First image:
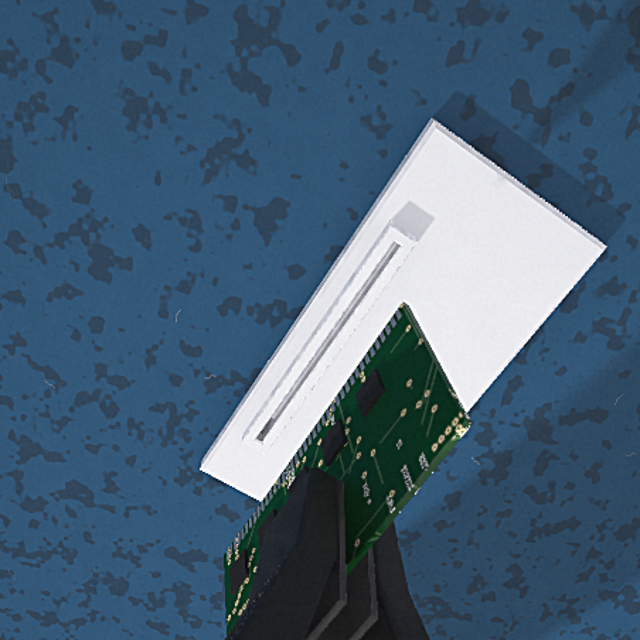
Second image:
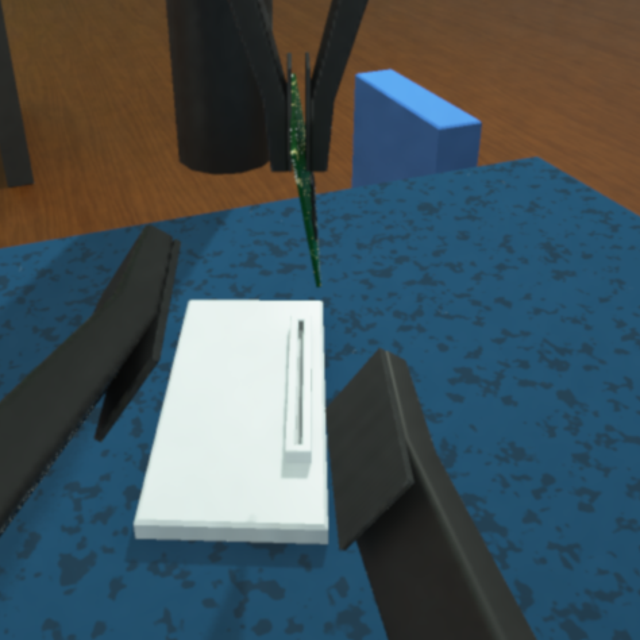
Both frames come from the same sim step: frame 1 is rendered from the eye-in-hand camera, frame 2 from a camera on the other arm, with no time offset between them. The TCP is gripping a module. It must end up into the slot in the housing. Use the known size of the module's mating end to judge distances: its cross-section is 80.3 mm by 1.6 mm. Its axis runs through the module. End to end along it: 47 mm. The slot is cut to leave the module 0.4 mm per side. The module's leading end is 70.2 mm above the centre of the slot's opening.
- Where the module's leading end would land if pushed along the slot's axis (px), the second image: (314, 380)
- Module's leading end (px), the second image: (315, 229)
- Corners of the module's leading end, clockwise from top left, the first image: (397, 307), (403, 311), (232, 551), (226, 549)
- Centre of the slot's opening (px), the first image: (323, 349)
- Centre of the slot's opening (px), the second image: (299, 374)
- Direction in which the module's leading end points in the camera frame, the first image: [-0.13, -0.56, 0.82]
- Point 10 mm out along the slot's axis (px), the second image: (299, 355)
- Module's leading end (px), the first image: (307, 441)
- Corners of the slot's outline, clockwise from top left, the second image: (298, 320), (303, 320), (302, 441), (295, 441)
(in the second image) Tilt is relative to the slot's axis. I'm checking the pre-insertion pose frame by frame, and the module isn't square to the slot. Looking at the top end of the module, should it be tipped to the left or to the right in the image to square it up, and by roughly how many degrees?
To the right, about 10°
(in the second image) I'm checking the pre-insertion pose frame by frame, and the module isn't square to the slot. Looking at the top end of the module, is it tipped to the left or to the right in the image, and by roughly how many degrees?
To the left, about 10°
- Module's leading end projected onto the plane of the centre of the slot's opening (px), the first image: (313, 330)
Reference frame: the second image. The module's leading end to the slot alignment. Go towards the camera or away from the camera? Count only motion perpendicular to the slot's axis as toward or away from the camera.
Away
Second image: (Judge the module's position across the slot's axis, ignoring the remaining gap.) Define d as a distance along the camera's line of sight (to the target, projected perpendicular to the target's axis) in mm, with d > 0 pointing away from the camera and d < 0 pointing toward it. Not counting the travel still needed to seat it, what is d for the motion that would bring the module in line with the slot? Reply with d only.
3.8
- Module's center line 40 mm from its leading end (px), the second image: (296, 127)
